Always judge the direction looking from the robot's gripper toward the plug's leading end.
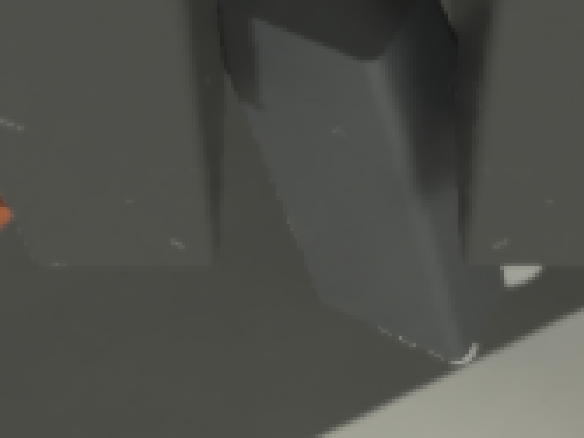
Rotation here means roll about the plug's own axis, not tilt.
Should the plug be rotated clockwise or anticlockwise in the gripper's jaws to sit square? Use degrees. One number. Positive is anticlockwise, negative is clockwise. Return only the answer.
30
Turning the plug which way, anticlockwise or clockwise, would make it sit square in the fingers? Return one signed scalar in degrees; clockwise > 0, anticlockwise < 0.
-30
